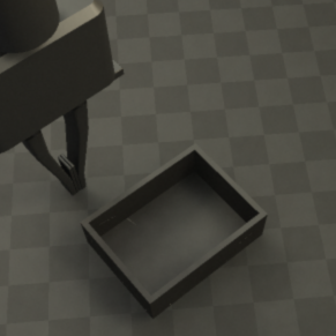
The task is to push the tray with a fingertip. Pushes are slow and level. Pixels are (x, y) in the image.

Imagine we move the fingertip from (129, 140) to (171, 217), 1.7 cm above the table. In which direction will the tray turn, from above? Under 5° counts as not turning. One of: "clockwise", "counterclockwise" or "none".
none
